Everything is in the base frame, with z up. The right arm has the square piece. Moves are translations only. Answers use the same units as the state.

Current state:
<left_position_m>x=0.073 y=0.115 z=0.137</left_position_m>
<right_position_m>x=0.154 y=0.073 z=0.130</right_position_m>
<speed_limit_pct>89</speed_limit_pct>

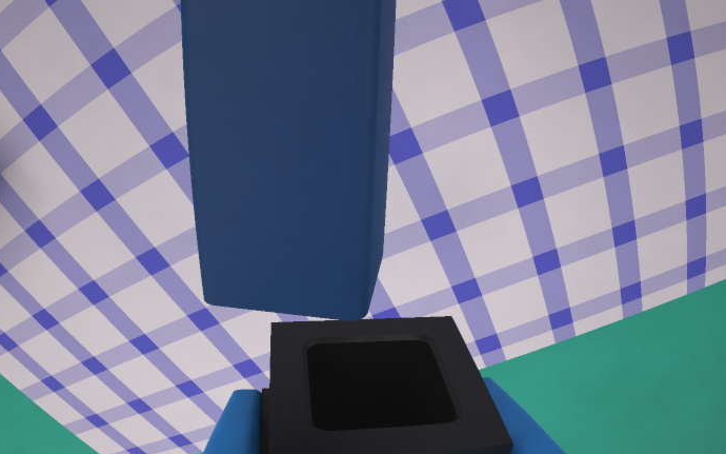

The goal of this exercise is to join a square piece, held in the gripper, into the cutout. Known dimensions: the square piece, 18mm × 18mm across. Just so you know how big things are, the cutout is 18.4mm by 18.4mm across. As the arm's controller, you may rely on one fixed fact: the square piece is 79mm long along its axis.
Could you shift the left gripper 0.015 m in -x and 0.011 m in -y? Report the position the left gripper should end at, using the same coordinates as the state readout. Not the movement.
x=0.058 y=0.104 z=0.137
